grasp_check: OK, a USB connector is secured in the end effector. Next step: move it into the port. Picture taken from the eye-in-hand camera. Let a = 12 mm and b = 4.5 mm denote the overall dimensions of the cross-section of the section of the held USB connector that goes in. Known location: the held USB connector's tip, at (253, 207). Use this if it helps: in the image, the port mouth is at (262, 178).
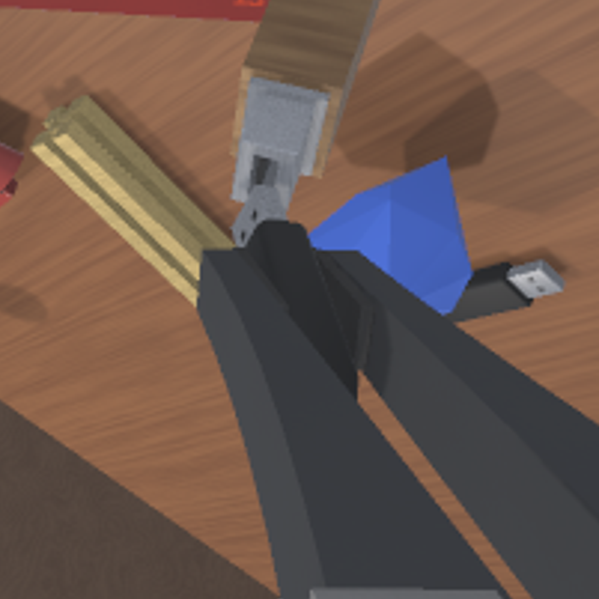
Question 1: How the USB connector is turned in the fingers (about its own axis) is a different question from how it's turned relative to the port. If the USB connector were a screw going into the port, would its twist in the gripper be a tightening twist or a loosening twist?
It would be a tightening twist of 12 degrees.

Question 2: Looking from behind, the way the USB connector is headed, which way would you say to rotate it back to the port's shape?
Counterclockwise.

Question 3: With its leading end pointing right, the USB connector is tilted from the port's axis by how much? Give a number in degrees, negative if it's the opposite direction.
-24

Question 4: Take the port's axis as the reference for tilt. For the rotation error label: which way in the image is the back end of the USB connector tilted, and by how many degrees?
Right, 24°

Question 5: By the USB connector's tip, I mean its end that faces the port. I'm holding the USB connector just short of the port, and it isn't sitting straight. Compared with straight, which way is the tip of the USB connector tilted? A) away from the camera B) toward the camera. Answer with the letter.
A

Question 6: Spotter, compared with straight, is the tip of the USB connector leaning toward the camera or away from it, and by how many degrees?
Away from the camera, 14°

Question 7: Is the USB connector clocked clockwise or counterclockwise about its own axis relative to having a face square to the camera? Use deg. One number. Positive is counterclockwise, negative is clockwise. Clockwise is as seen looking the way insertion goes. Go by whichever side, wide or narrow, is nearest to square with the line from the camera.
-36

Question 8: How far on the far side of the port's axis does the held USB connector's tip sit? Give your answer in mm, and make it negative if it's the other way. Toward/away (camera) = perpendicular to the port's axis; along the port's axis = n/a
3.8

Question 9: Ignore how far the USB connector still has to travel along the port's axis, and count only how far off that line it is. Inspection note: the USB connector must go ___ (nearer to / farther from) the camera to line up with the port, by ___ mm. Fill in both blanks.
Nearer to, 3.8 mm
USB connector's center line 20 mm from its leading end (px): (276, 281)
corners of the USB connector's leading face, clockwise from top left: (255, 182), (277, 187), (251, 231), (230, 227)
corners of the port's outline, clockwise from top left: (253, 154), (279, 161), (271, 201), (246, 194)
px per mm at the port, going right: 5.3
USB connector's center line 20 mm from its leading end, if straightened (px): (223, 287)
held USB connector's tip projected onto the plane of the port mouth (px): (259, 190)
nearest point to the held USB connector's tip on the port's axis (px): (256, 195)
